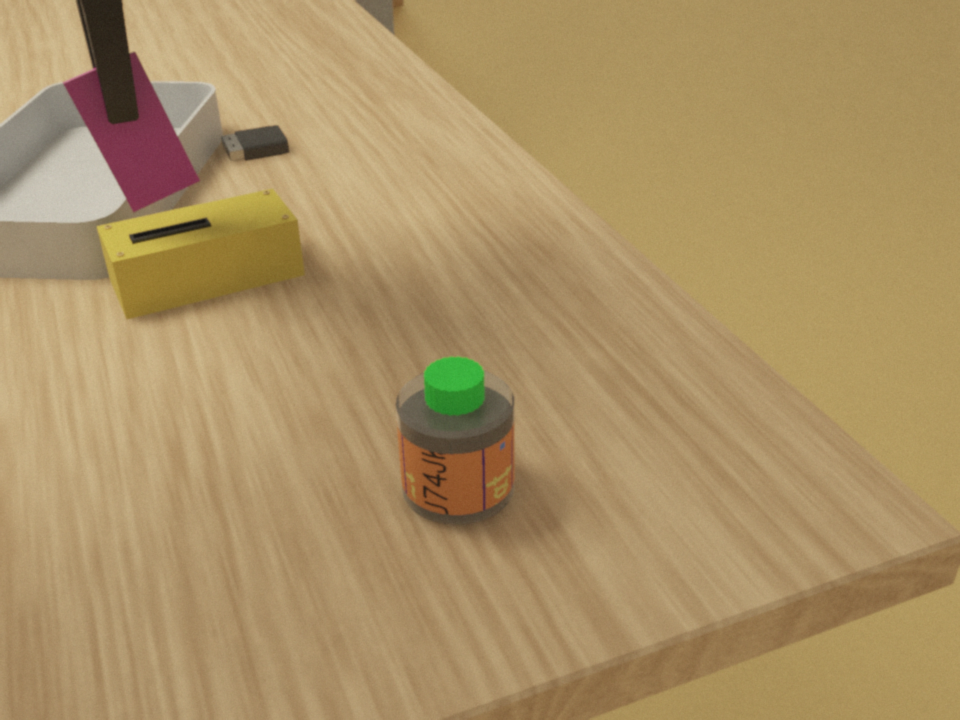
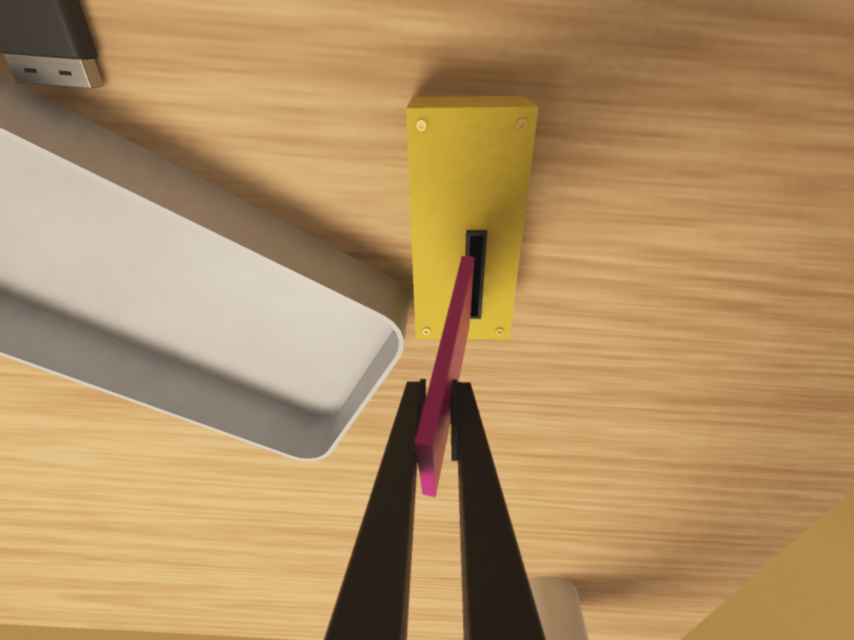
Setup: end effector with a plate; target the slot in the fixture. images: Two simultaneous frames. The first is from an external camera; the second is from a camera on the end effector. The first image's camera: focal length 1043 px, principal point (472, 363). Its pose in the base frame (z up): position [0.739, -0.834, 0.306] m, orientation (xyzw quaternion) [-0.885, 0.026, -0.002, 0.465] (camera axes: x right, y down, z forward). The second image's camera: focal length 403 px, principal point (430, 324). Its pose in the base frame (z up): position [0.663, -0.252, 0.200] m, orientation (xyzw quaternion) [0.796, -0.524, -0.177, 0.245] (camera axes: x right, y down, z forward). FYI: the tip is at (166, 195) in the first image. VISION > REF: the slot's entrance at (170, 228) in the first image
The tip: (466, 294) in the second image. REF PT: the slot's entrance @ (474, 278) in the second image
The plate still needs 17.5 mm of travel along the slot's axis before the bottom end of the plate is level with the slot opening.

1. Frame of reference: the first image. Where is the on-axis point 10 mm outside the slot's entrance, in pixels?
(166, 212)

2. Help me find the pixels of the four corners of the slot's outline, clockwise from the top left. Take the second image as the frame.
(470, 235), (483, 235), (478, 316), (466, 316)

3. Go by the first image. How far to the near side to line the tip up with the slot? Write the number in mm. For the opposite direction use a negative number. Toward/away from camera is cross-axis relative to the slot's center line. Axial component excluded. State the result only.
5

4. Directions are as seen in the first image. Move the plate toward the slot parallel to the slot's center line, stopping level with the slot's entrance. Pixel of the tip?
(172, 224)

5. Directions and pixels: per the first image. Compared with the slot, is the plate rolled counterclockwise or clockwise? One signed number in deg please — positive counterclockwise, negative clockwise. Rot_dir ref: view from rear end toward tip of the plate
-0.7

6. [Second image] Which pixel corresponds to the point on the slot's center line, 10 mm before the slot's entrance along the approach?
(475, 290)

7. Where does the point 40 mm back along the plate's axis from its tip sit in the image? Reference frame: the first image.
(131, 129)

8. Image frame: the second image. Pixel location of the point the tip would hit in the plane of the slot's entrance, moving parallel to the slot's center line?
(464, 274)

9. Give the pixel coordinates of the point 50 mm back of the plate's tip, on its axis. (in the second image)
(442, 398)

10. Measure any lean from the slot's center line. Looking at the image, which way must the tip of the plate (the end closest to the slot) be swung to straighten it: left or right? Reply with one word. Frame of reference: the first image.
left

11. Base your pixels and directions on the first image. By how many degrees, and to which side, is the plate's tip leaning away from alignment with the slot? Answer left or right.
15.6 degrees, right

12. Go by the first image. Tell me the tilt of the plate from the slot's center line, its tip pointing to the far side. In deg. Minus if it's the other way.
-9.1

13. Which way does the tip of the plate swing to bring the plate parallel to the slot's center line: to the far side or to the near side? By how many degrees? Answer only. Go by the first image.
far side, 9.1°

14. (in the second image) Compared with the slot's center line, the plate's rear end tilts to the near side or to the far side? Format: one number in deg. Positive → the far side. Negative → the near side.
12.8
